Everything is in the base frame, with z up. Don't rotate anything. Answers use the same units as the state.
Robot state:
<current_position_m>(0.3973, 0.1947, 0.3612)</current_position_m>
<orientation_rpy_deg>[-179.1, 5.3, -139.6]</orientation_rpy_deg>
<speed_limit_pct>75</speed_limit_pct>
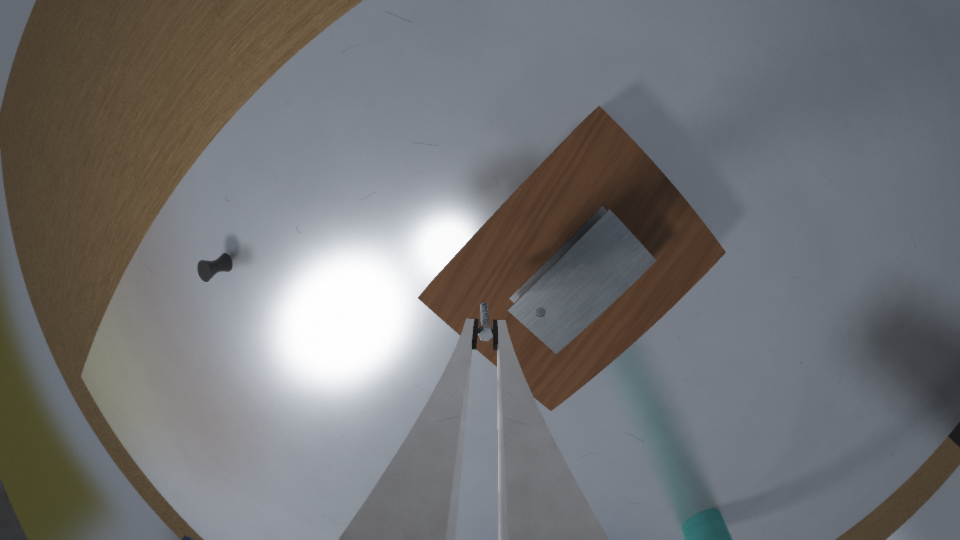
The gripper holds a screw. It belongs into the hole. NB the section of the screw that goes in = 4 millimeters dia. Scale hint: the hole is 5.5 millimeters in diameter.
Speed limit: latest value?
75%
